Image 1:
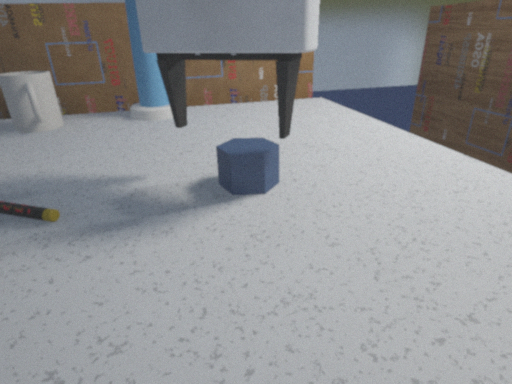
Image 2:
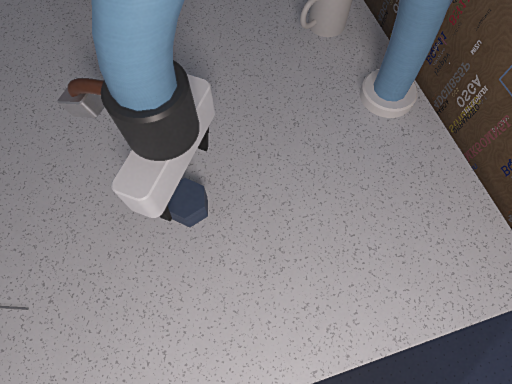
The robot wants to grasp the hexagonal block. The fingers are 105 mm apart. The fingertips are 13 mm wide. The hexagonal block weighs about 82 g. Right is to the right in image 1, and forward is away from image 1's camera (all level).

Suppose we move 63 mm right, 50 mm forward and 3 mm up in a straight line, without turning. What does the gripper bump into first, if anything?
Nothing
